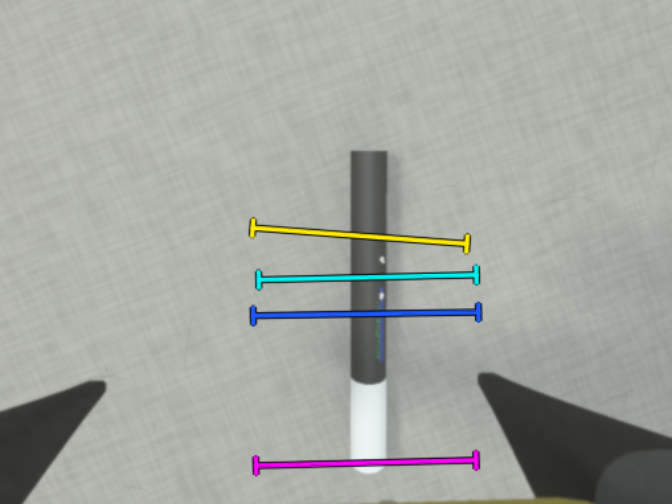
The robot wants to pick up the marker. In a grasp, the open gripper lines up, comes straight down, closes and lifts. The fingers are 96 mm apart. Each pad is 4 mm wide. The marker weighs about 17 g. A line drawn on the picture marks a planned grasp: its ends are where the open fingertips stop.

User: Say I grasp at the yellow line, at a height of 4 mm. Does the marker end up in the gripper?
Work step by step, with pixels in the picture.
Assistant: Open fingertips: (252, 227) and (466, 243)
Way in: clear.
The fingers overlap it by 12 mm from their tips.
Width at the pads: 15 mm
Once gripped, the pads press on it about 5° from head-on.
Weight: about 17 g
Center of mass: (368, 310), 33 mm horizontally from the middle of where it's gripped
The pads can hold that.
Answer: Yes
